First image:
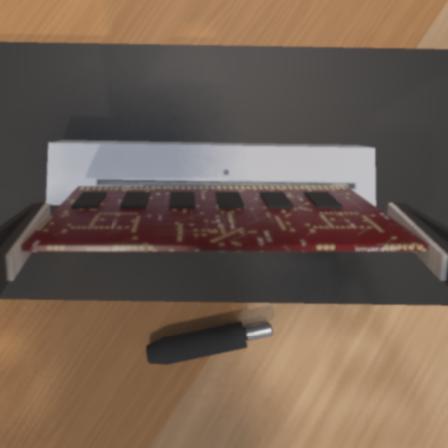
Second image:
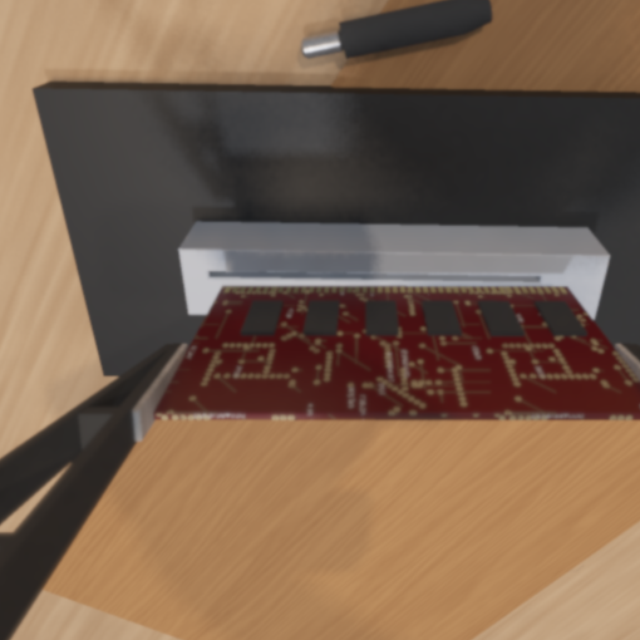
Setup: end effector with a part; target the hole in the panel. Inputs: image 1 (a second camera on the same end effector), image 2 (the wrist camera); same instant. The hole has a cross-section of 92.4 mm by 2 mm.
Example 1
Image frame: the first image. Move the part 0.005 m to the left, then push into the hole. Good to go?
No. That move goes the wrong way. Tilt the part's rear end 6 degrees toward the top of the picture, pivoting on its leading end. Move the part 0.005 m to the right. Then slide it straight in.
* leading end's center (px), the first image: [212, 188]
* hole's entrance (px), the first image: [226, 184]
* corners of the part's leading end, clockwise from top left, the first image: [84, 186], [340, 186], [340, 190], [84, 190]
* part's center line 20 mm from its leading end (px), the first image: [216, 207]
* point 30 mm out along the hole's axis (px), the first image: [235, 201]
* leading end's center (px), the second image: [394, 288]
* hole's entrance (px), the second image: [374, 277]
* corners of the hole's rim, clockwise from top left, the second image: [215, 272], [534, 277], [533, 283], [215, 278]
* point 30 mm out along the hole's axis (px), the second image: [376, 350]
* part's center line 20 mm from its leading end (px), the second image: [399, 329]
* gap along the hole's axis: 0.006 m
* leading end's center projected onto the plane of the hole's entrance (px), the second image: [393, 276]
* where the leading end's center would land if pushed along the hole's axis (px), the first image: [211, 185]

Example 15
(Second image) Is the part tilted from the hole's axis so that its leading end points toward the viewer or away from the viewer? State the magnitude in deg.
6 degrees away
